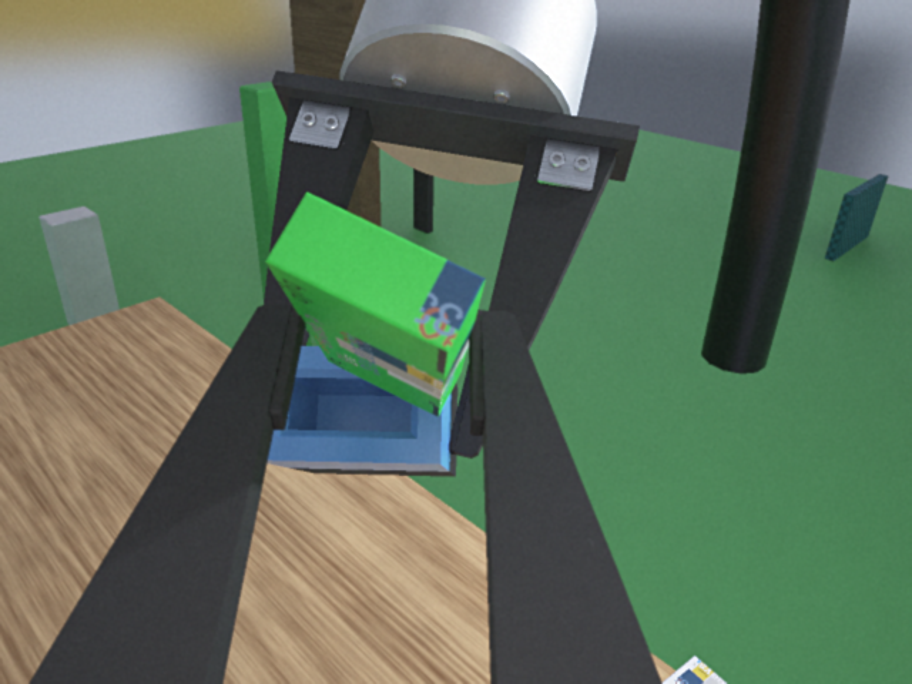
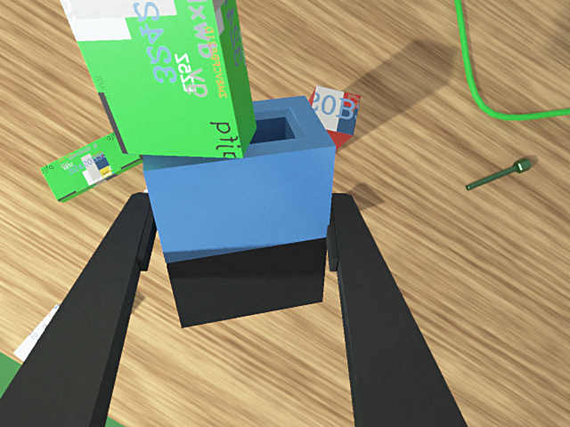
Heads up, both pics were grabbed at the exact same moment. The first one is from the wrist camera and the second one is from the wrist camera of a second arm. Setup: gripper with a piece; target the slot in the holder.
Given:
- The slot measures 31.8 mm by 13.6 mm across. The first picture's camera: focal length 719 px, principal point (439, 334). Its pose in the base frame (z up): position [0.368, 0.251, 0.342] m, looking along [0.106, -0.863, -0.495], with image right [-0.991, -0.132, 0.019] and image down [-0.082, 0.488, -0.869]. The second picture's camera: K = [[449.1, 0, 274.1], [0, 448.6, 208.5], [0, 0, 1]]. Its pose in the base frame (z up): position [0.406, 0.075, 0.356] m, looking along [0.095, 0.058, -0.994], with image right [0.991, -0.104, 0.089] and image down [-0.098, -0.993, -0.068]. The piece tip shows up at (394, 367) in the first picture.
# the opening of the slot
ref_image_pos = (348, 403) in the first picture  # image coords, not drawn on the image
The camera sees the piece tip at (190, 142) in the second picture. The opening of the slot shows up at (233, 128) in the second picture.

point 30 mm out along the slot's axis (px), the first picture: (319, 382)
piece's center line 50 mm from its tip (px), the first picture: (384, 313)
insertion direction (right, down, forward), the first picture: [0.08, 0.24, 0.97]
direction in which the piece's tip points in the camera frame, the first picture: [-0.02, 0.24, 0.97]
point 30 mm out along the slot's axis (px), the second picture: (224, 12)
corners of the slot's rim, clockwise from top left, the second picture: (173, 123), (285, 110), (297, 134), (175, 149)
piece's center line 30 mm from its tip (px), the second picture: (155, 17)
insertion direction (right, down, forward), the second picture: [0.01, 0.77, 0.64]
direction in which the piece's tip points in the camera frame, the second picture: [0.12, 0.75, 0.65]
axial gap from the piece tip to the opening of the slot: 2.7 mm
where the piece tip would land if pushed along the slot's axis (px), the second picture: (192, 151)
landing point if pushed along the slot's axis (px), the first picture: (396, 369)

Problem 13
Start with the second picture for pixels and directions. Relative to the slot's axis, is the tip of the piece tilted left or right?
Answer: right

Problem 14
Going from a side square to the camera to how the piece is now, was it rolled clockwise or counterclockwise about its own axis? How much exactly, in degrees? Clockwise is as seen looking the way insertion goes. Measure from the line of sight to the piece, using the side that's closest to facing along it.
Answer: clockwise, 29 deg

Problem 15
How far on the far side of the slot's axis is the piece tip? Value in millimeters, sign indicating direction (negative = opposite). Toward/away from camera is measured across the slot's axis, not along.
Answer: -9.5

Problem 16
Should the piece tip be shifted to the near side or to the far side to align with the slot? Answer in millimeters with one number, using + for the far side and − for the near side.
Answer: 9.5

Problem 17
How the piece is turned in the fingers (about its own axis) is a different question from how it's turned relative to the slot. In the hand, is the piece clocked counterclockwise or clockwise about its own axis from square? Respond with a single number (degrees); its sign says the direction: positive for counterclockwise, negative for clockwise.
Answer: -25

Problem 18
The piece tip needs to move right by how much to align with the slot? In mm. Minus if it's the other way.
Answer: 11.4

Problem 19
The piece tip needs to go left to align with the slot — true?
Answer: no

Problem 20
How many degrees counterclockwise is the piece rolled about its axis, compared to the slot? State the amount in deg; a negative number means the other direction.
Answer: -25

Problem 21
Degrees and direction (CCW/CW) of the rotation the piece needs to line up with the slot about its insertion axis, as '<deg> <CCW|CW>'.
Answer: 25 CCW
